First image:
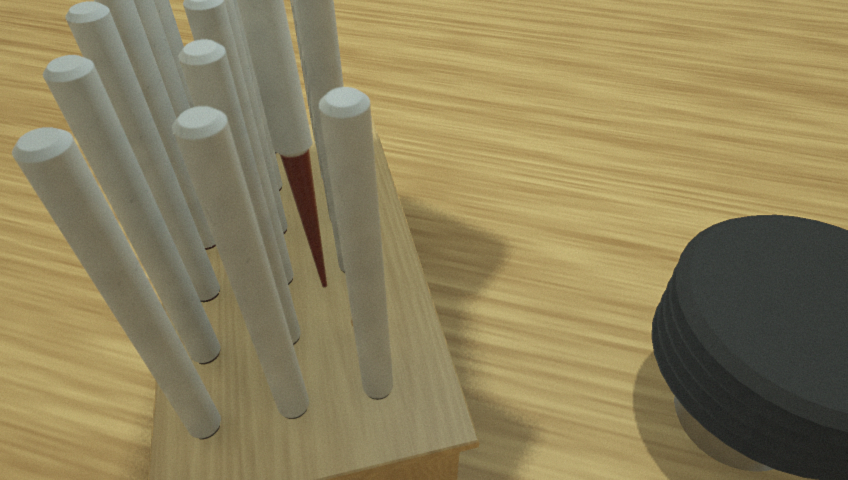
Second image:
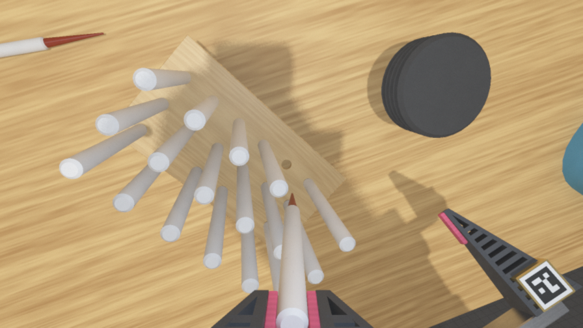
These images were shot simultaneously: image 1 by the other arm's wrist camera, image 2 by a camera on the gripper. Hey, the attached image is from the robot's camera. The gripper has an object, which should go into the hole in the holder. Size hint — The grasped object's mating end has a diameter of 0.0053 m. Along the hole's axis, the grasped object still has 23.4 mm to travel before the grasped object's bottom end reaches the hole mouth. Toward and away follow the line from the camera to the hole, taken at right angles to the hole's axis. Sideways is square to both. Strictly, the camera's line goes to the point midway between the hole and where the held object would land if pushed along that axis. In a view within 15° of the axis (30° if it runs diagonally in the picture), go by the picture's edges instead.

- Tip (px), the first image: (324, 285)
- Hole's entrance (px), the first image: (363, 321)
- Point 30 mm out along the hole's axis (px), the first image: (352, 235)
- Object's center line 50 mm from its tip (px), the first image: (270, 44)
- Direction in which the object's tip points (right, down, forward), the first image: [0.08, 0.82, 0.57]
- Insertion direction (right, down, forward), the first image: [0.01, 0.70, 0.72]
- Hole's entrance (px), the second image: (286, 164)
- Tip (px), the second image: (292, 193)
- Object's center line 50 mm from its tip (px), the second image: (292, 226)
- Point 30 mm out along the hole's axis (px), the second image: (295, 180)
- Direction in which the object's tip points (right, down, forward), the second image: [0.00, -0.16, 0.99]
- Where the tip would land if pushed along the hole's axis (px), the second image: (285, 179)
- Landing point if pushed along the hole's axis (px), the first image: (337, 349)

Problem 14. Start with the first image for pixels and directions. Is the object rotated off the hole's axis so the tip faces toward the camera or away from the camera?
Toward

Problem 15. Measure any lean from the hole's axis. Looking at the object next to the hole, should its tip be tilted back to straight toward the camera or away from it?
Its tip should be tilted back away from the camera.

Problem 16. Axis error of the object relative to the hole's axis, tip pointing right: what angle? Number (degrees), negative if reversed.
2

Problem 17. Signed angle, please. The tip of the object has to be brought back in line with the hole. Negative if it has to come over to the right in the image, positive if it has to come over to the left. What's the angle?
2°

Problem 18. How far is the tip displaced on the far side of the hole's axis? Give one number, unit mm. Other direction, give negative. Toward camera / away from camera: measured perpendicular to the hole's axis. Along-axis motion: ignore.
-6.7

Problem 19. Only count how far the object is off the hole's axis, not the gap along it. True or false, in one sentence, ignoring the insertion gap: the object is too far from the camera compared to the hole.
False, it is not too far from the camera.

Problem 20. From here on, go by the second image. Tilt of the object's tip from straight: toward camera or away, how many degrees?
Away, 10°

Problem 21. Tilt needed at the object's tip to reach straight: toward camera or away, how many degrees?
Toward, 10°
